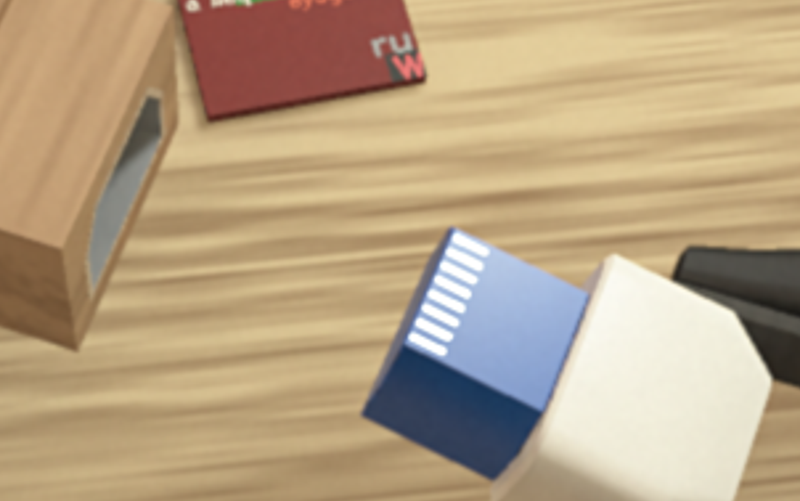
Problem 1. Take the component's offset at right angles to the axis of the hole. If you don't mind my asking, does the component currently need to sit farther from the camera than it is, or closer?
farther
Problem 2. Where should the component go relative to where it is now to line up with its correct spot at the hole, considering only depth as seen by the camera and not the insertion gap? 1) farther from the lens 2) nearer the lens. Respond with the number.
1
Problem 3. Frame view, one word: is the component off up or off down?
down
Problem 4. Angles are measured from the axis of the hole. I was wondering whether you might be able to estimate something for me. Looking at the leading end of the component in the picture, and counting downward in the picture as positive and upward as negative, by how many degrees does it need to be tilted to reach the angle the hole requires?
+9°
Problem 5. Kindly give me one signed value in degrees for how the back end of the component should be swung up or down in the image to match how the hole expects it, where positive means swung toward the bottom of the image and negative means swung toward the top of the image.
-9°
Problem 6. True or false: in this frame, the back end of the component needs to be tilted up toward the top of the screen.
True
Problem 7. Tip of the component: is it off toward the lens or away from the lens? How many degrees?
Toward the lens, 9°
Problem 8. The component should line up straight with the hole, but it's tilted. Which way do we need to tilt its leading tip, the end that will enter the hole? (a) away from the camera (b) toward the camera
a
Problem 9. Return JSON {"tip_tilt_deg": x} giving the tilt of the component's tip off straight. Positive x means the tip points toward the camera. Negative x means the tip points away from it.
{"tip_tilt_deg": 9}
